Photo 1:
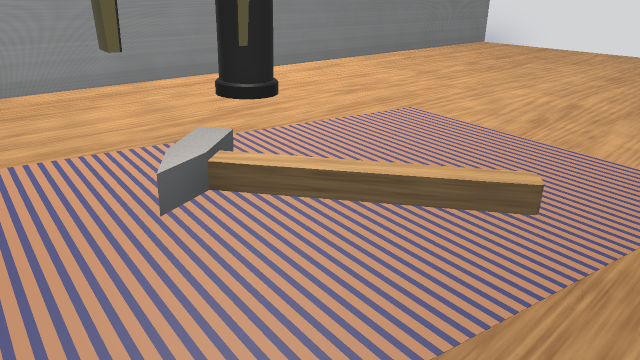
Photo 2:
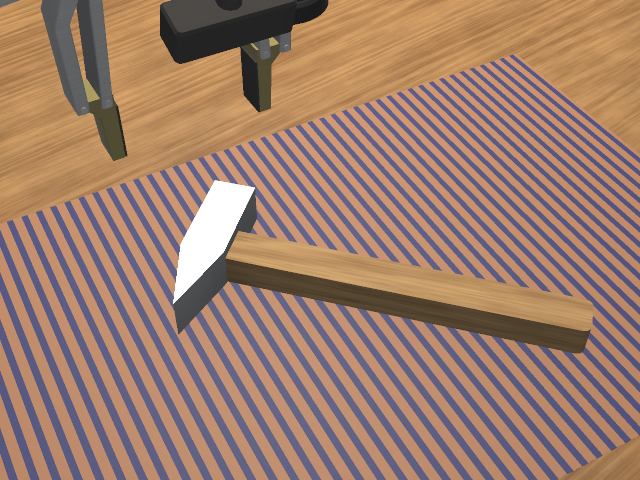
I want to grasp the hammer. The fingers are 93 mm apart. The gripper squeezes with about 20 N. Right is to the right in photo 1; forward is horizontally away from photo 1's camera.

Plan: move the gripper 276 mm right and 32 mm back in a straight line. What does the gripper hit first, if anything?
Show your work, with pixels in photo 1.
Path of the gripper's tip: (177, 47) to (543, 62)
Height above the table: 102 mm to 102 mm
Nothing is in the way.
Answer: Nothing
